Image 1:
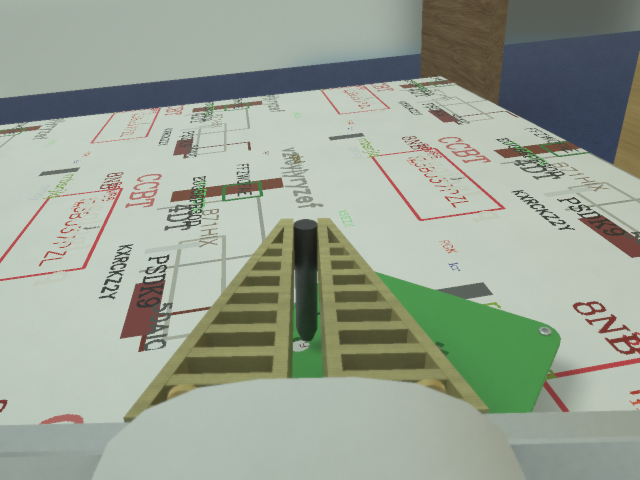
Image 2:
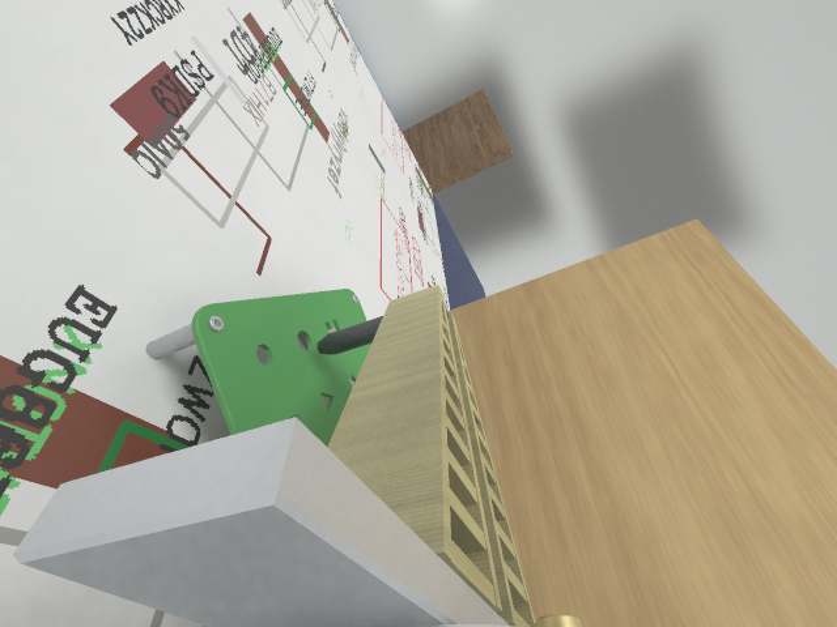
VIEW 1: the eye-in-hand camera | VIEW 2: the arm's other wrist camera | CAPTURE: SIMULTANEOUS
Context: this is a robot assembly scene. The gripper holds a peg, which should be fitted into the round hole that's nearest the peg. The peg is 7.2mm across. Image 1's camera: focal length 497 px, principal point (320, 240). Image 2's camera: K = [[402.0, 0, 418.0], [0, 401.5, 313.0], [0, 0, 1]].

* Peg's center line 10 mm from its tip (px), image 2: (347, 339)
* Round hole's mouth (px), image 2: (305, 341)
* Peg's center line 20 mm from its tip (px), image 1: (306, 288)
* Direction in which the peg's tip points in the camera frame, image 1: [0.00, 0.88, 0.47]
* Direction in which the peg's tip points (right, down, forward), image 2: [-0.93, 0.30, 0.23]
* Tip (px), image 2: (320, 348)
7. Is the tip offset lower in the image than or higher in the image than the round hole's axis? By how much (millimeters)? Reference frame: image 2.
Lower, 3.8 mm
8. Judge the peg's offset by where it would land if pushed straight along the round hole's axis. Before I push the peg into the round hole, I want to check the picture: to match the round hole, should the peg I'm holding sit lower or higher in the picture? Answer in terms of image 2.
higher
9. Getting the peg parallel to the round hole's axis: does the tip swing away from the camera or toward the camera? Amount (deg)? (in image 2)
Away, 4°
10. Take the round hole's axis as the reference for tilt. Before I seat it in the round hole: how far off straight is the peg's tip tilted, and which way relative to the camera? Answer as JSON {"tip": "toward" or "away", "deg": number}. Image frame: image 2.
{"tip": "toward", "deg": 4}
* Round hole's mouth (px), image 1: (299, 344)
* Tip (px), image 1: (307, 337)
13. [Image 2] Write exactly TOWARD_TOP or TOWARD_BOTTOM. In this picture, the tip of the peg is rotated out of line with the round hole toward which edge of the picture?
TOWARD_TOP
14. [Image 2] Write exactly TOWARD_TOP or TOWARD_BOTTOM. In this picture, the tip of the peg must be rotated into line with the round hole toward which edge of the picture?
TOWARD_BOTTOM
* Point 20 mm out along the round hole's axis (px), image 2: (357, 321)
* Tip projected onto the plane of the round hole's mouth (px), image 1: (308, 347)
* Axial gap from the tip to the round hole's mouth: 4.3 mm
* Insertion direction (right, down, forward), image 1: [0.07, 0.87, 0.49]
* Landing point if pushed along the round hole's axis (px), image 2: (309, 352)
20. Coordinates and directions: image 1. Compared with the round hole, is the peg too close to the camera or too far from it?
Too close
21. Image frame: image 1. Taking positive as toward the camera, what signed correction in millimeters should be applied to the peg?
-2.3 mm
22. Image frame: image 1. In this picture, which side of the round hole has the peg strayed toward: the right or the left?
It has strayed toward the right.
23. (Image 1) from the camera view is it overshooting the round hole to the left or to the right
to the right
